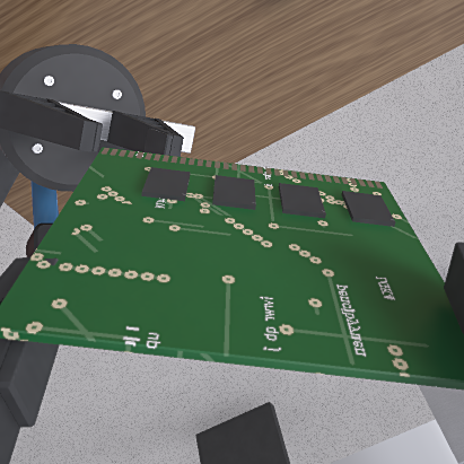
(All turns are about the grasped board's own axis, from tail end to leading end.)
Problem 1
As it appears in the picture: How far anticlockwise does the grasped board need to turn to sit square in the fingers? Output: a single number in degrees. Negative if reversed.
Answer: +11

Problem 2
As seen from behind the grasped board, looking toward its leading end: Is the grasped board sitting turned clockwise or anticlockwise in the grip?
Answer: Clockwise

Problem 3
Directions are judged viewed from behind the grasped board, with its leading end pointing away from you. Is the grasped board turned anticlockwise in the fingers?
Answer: No
